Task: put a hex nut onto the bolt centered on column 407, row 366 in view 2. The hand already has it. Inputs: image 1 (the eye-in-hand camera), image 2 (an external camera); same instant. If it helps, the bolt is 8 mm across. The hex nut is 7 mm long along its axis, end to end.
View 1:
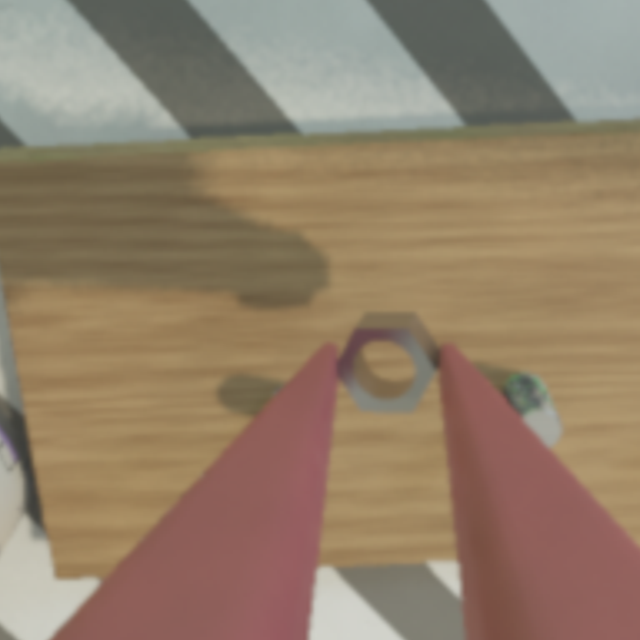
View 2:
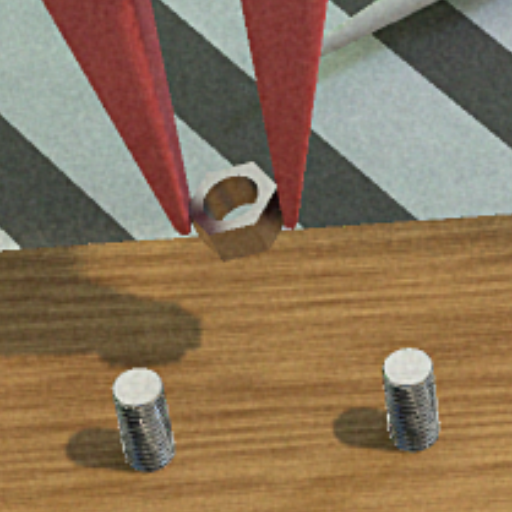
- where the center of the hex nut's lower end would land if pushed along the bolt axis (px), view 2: (253, 281)
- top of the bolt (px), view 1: (538, 431)
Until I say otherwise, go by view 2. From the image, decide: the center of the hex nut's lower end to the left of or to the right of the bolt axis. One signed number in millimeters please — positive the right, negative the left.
-21.7
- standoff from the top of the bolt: 12.7 mm
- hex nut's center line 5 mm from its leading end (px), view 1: (386, 365)
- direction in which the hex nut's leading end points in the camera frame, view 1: [0.21, -0.37, 0.91]
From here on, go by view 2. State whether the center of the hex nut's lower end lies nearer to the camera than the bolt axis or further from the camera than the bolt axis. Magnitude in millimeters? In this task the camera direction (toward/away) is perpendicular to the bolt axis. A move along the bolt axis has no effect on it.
21.5 mm further
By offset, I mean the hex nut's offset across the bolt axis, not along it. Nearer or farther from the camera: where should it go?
nearer
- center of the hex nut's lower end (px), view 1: (393, 353)
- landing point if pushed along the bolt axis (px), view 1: (391, 324)
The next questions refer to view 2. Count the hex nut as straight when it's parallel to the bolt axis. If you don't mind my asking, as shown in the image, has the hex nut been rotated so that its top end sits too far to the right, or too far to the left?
Its top end sits 13.4° too far to the left.
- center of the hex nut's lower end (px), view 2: (245, 226)
